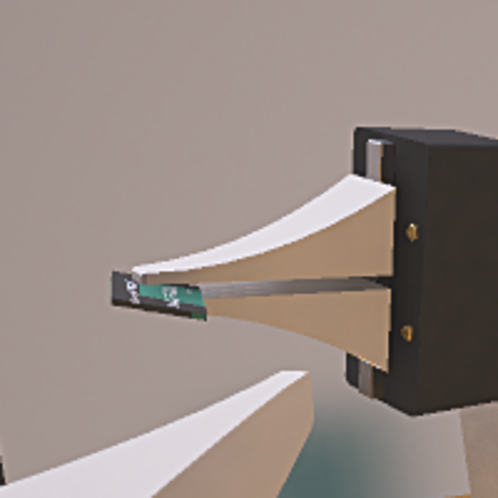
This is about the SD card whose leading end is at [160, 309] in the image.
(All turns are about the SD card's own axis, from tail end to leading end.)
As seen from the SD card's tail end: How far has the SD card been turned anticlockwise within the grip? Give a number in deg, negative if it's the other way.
10
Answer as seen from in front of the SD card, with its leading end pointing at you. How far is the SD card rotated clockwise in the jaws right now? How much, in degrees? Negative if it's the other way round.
10
